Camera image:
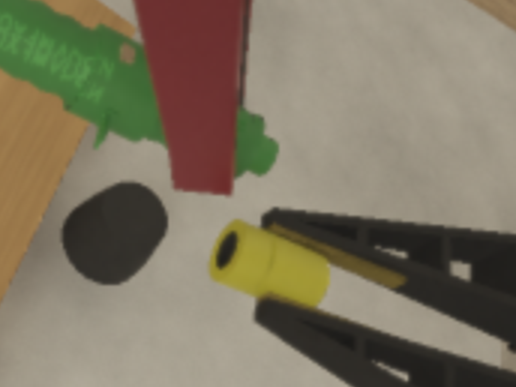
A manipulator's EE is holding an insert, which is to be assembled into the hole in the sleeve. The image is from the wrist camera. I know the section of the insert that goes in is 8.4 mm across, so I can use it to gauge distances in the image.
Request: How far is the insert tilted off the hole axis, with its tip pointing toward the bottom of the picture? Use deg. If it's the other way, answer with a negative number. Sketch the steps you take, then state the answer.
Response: Tip at (267, 158)
50 mm back along its center line: (50, 51)
If it were straight, that would be at (50, 51)
The difference has a component of 0.0 px toward the top of the picture
At about 5.47 px/mm, that's 0.0 / 5.47 = 0.0 mm
Its rear end leans asin(0.0 / 50) = 0° that way
Answer: 0
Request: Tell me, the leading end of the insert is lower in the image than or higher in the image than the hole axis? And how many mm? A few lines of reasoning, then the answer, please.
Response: Tip at (267, 158), hole at (226, 250)
Gap along the axis ≈ 0.2 mm
Pushed straight in, it lands at (268, 158)
Its miss has a component of 100.4 px toward the top of the picture
Scale that way ≈ 4.7 px/mm
Offset = 100.4 / 4.7 = 21.4 mm
Answer: higher, 21.4 mm
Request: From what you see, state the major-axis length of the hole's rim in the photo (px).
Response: 41 px
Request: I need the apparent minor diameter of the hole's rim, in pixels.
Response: 17 px
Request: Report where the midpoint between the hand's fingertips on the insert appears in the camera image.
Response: (209, 145)
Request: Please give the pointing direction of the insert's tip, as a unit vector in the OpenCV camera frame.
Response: [0.85, 0.31, 0.43]
